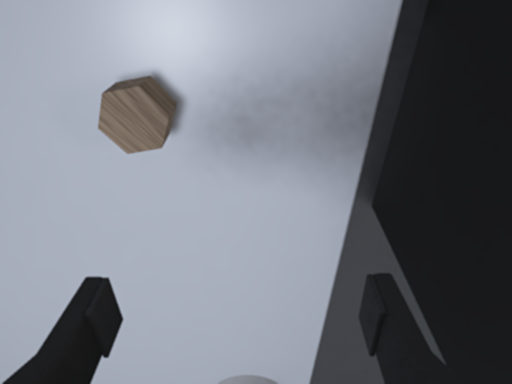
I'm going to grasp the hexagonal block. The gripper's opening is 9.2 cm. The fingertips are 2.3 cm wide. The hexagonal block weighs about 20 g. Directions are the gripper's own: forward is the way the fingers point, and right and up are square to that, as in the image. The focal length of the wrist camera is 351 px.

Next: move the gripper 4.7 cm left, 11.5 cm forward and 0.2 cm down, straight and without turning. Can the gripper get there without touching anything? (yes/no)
yes

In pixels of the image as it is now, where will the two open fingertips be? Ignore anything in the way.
(107, 162) and (246, 160)

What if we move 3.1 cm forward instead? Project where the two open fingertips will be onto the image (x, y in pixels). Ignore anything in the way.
(140, 243) and (344, 241)

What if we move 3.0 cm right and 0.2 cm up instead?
(196, 293) and (446, 290)

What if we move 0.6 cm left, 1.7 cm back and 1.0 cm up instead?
(72, 320) and (360, 317)

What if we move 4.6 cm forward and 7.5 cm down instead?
(172, 322) and (326, 320)

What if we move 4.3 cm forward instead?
(147, 227) and (339, 224)

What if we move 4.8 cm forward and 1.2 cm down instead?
(154, 239) and (335, 237)
